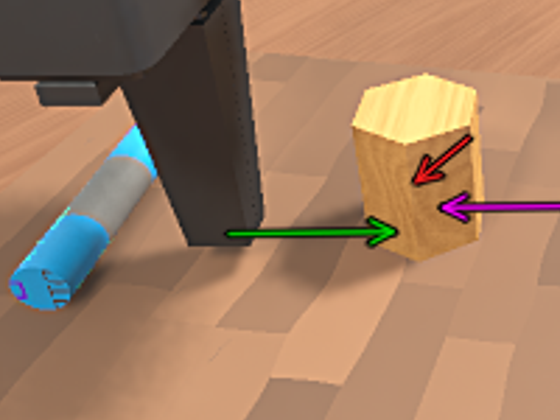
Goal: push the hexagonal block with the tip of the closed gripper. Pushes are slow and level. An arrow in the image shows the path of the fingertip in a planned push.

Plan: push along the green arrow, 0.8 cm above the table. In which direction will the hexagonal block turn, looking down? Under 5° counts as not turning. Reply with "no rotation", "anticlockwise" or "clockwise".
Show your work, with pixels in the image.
The push goes from (228, 234) to (392, 231).
In the image, it goes mostly right.
The center of mass is at (422, 166). Projected to the push's height, it's at (426, 201).
The push's line passes below the center of mass.
Pushing right, below the center of mass, turns it counterclockwise.
Answer: anticlockwise
